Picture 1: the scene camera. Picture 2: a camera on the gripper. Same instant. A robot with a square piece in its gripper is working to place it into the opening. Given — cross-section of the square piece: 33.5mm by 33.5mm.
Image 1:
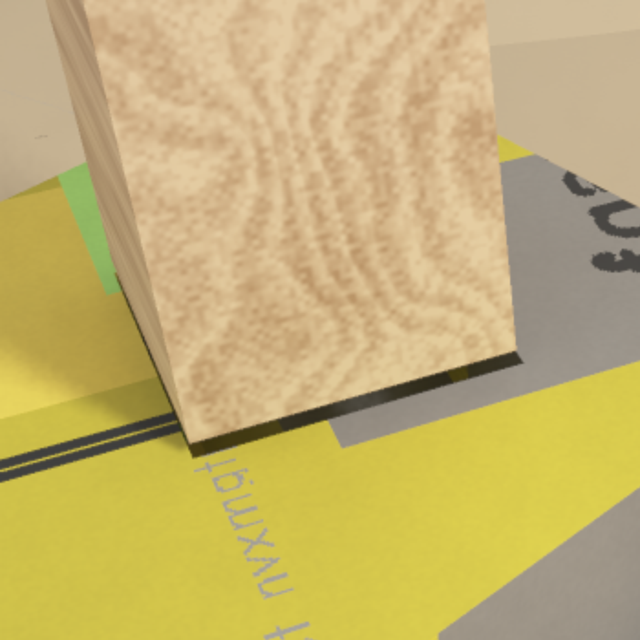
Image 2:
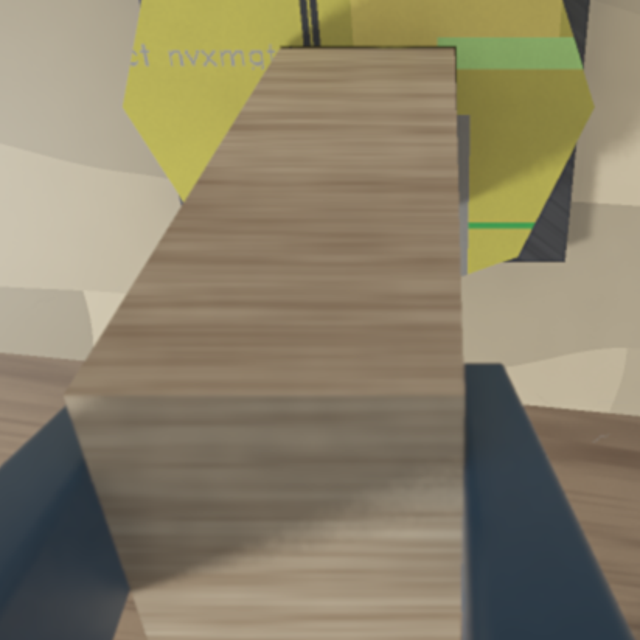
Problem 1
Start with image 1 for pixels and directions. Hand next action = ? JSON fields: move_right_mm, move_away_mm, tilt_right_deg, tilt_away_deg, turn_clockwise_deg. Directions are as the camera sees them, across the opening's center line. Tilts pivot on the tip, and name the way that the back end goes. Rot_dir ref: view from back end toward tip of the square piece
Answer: {"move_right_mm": 0.2, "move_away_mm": 0.2, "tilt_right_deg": 0, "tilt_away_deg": 0, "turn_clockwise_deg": 0}
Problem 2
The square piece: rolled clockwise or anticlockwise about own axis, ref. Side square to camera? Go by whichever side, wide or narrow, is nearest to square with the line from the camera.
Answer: anticlockwise
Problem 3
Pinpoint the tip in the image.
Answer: x=308, y=304
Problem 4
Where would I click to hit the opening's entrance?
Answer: x=313, y=316
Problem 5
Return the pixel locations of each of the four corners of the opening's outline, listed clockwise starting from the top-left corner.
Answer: x=113, y=272, x=415, y=197, x=524, y=363, x=192, y=458
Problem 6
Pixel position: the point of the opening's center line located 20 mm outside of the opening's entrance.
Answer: x=285, y=155
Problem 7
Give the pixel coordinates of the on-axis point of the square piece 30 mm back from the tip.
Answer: x=264, y=50
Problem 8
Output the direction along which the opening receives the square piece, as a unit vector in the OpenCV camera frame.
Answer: [-0.02, 0.76, 0.65]
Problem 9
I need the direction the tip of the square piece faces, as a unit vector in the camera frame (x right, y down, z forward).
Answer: [-0.02, 0.76, 0.65]
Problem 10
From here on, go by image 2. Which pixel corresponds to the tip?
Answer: x=371, y=134
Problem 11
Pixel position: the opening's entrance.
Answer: x=373, y=133
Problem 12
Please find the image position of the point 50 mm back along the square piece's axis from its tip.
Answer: x=347, y=248
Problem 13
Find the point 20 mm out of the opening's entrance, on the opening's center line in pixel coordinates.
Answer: x=365, y=170
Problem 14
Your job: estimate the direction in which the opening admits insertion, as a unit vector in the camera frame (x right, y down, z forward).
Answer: [0.00, -0.59, 0.81]
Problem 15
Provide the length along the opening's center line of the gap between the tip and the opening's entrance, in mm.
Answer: 2 mm
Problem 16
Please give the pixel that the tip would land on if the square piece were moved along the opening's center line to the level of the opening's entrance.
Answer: x=372, y=131
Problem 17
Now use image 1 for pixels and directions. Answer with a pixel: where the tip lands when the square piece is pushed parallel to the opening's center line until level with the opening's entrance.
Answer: x=311, y=318
